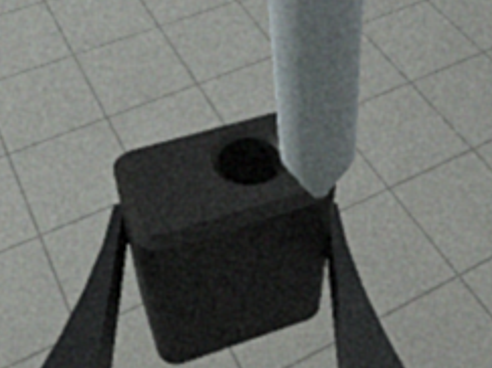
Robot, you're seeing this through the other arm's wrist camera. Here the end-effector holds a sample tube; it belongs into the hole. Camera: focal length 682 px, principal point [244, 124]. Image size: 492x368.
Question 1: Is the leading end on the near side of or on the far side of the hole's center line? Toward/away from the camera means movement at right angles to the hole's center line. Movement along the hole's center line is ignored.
Near side
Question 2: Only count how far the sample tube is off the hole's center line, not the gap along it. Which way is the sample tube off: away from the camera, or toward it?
toward
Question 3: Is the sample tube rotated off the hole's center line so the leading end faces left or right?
Right
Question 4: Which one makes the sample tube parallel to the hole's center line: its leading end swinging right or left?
Left
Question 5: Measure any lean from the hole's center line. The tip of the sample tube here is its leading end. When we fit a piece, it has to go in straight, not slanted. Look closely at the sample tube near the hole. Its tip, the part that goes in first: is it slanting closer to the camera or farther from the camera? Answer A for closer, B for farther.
B
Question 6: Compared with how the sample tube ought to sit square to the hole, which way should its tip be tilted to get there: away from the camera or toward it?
Toward it
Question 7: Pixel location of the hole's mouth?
[249, 156]
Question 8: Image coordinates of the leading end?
[318, 190]
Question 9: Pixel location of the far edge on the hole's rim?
[251, 133]
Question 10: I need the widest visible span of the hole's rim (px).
65
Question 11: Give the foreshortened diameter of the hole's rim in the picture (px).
48
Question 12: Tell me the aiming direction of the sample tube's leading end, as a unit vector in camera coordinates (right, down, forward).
[0.09, 0.66, 0.74]
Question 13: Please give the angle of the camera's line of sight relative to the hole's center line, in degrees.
43
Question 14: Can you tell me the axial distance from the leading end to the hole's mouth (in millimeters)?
8.8
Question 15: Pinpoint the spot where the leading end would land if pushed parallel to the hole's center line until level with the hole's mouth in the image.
[315, 221]
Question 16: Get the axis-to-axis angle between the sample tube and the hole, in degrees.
6
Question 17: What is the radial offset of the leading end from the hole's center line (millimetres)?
20.0
